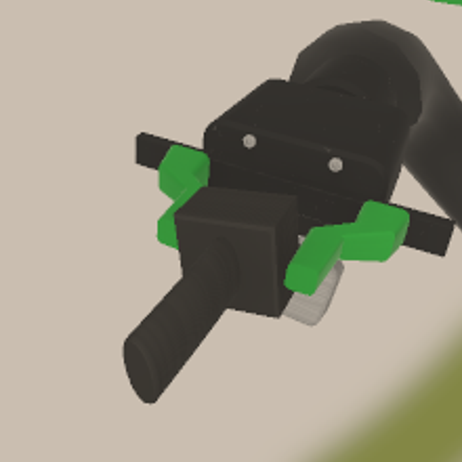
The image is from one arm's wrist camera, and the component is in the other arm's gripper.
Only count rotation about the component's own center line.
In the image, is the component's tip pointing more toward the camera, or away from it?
toward
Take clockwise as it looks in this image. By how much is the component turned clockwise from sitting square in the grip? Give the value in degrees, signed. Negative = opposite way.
-12
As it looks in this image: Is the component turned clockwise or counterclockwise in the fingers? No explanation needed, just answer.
counterclockwise
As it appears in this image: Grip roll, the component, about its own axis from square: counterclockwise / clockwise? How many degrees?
counterclockwise, 12°
